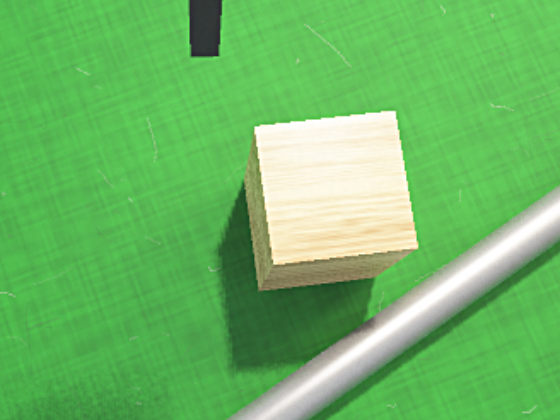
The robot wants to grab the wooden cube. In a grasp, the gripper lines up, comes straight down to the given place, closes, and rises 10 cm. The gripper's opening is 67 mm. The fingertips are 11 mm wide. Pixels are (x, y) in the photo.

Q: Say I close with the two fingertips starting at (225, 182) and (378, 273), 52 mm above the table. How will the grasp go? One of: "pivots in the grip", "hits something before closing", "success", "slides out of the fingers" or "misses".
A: slides out of the fingers
